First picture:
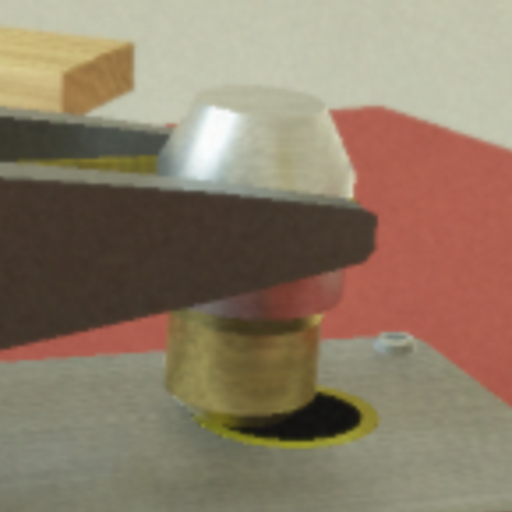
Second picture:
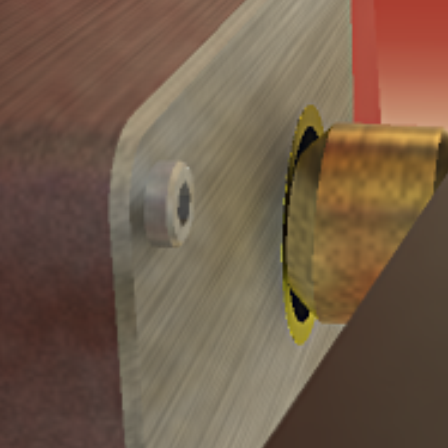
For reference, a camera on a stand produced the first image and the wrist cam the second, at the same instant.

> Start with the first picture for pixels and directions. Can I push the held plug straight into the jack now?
Not yet. Shift the held plug 5.2 mm right. Then push it straight in.
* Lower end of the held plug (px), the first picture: (238, 406)
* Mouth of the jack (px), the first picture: (285, 413)
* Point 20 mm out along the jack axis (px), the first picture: (295, 238)
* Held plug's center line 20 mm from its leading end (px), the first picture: (251, 233)
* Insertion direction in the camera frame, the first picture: [-0.07, 0.93, 0.35]
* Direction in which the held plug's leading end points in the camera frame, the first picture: [-0.09, 0.92, 0.38]
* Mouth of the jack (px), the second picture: (307, 223)
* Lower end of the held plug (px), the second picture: (300, 220)
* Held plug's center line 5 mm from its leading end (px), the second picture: (360, 223)
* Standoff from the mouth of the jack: 0.4 mm
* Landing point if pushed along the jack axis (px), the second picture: (295, 220)
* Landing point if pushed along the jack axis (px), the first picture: (238, 409)
